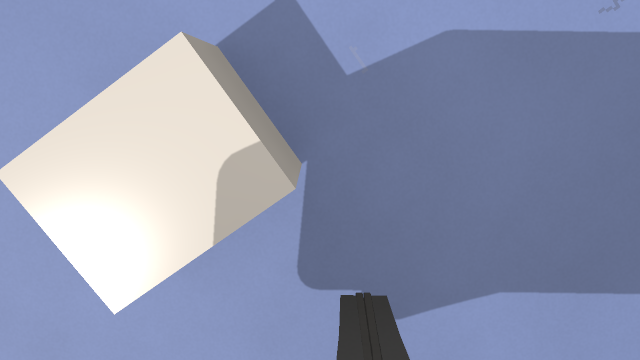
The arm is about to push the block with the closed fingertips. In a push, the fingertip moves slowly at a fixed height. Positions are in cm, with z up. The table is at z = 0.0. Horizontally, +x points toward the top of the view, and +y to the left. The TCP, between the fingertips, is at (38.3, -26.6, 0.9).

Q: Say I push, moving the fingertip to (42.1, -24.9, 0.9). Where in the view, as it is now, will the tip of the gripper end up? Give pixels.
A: (282, 150)

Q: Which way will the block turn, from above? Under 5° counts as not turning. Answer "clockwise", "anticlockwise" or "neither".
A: anticlockwise

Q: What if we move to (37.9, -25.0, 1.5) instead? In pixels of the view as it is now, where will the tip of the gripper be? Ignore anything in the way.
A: (288, 350)
